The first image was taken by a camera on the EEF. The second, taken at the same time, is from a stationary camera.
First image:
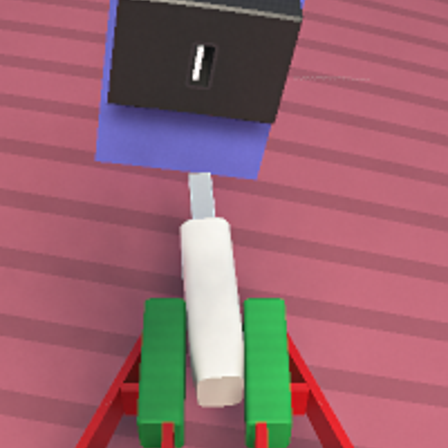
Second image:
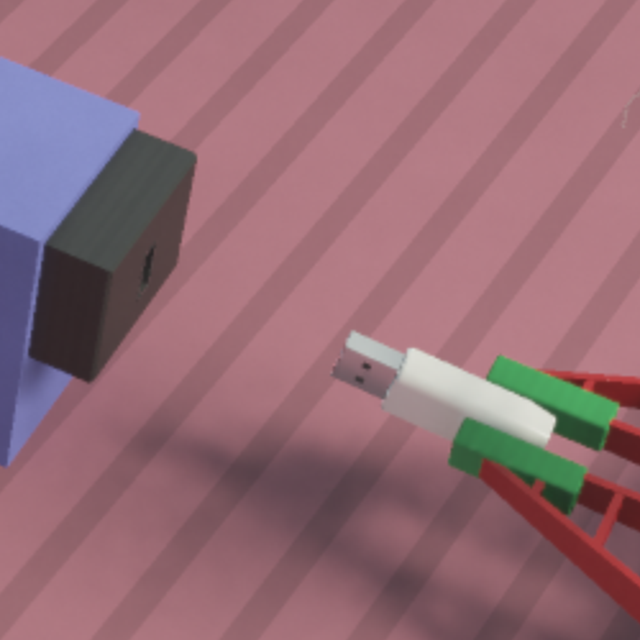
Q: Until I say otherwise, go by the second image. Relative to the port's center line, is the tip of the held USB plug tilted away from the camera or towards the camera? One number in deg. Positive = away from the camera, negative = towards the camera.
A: -11

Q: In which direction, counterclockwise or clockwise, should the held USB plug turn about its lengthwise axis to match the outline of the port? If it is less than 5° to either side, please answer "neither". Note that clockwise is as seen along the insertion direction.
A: Clockwise

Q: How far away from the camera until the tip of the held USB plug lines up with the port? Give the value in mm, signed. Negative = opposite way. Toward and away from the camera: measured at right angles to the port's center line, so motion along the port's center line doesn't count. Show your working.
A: The second image: tip at (340, 353), port at (146, 271)
The first image: tip at (199, 190), port at (201, 66)
Let g be the gap along the axis, d the offset away from the second image's camera, and s the offset downward in the second image
s ≈ 0.0 mm
In the second image it looks 43.6 mm out along the axis: 0.97 g + 0.23 d = 43.6
In the first image it looks 0.0 mm across the axis (right is positive): 0.61 d - 0.79 s = 0.0
Solving: g = 44.9 mm, d = 0.0 mm
=> 0.0
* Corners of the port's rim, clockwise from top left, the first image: (195, 44), (215, 46), (207, 87), (188, 84)
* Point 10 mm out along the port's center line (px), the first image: (201, 89)
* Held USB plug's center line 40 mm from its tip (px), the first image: (218, 368)
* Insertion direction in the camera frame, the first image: [0.00, -0.77, 0.63]
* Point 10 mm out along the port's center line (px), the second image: (189, 289)
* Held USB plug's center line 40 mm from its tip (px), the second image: (520, 434)
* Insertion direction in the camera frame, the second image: [-0.87, -0.36, 0.33]
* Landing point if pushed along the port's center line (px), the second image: (146, 271)
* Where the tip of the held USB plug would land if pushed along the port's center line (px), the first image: (201, 66)
